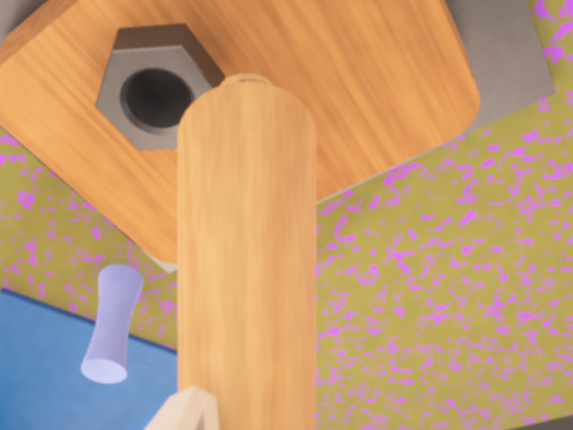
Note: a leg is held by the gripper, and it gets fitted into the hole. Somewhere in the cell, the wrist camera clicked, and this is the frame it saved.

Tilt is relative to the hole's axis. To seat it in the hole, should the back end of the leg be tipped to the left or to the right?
left
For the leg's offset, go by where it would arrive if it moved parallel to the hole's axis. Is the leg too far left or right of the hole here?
right
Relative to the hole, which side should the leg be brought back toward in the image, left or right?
Left
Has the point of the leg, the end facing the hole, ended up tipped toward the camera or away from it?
Toward the camera
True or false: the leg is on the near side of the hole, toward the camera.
True
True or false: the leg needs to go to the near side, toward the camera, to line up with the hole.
False
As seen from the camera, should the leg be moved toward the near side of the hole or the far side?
far
